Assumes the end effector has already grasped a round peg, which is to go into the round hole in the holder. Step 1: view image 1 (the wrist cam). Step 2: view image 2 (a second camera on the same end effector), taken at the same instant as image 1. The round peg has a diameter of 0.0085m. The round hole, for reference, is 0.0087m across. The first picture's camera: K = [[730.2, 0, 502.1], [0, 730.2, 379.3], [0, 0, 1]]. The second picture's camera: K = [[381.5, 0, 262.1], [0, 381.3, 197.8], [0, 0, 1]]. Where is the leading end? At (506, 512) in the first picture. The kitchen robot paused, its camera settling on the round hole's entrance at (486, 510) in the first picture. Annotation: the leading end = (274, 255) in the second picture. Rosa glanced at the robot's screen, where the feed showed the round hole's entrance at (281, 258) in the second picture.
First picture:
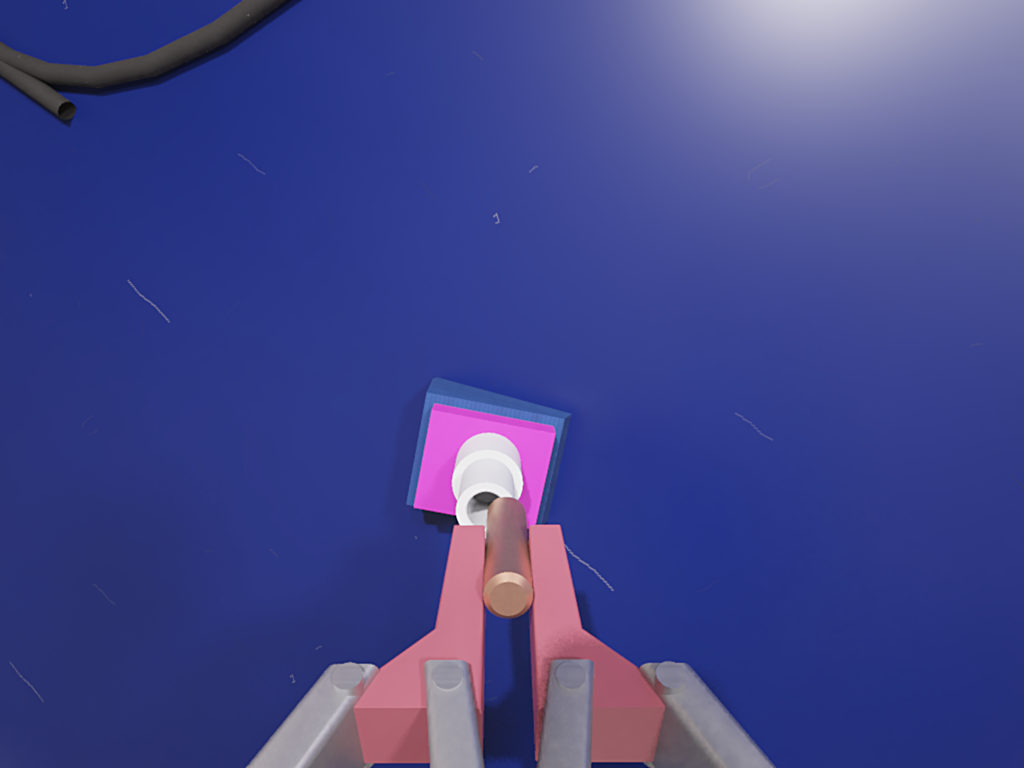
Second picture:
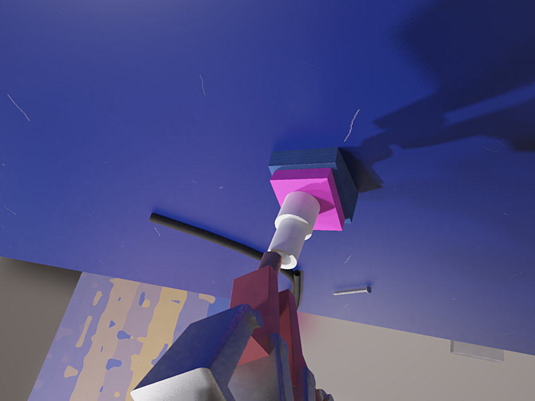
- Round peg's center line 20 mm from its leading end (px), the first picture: (507, 552)
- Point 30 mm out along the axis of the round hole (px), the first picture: (482, 573)
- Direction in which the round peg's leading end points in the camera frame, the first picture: [0.00, -0.20, 0.98]
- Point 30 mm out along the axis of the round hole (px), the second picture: (256, 323)
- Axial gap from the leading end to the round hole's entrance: 2.0 mm
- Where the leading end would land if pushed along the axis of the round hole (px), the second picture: (275, 252)
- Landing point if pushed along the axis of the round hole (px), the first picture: (506, 509)

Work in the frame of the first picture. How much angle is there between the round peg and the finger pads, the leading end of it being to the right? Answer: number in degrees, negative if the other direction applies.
0.1

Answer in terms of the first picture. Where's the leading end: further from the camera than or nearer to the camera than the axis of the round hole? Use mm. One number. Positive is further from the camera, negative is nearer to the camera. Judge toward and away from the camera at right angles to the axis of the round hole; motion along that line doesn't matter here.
-0.3

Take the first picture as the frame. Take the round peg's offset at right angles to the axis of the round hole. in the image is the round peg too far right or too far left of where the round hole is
too far right

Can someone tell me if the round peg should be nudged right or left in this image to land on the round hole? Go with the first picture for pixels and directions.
It should be nudged left.

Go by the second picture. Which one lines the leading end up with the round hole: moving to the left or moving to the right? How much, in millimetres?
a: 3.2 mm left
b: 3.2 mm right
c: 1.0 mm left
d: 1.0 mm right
b

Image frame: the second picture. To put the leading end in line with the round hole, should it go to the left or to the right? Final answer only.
Right
